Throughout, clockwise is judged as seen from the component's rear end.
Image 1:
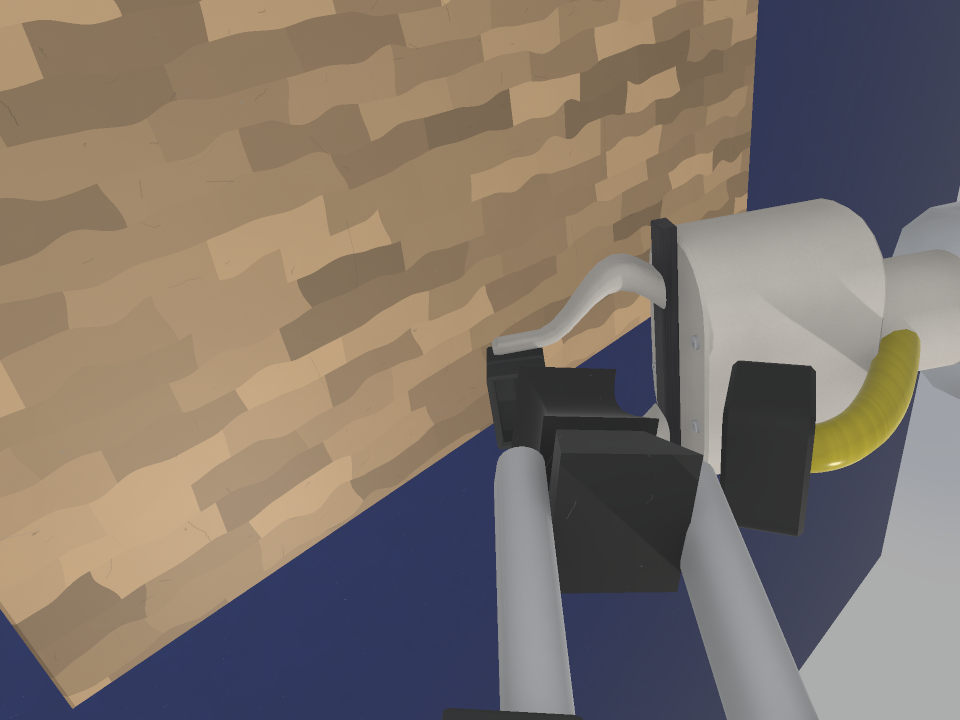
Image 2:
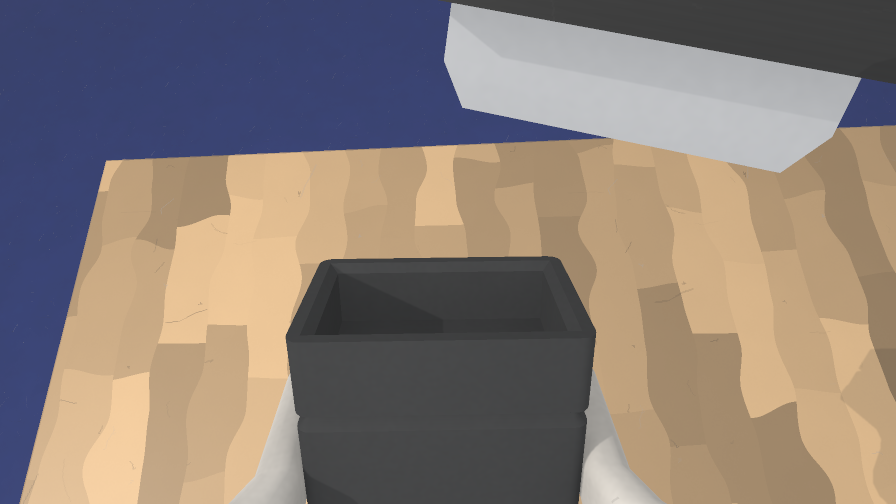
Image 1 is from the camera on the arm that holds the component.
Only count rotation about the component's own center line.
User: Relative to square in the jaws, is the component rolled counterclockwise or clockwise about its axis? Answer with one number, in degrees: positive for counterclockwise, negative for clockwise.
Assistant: 1
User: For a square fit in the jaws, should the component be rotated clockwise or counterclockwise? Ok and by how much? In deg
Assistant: clockwise, 1°
